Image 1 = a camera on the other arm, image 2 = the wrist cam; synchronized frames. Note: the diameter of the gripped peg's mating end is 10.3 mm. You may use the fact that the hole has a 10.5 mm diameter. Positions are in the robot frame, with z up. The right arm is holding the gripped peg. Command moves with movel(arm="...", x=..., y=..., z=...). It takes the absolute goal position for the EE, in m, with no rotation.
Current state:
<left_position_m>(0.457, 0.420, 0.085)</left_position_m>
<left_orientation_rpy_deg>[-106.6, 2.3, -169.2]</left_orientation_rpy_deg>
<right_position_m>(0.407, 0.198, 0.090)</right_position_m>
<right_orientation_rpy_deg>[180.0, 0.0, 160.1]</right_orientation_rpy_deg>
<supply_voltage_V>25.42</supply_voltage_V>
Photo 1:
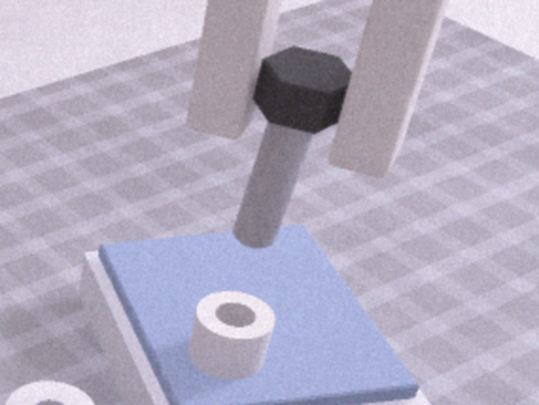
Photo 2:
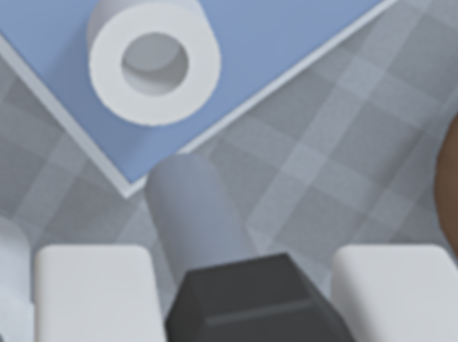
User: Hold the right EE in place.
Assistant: movel(arm="right", x=0.407, y=0.198, z=0.090)
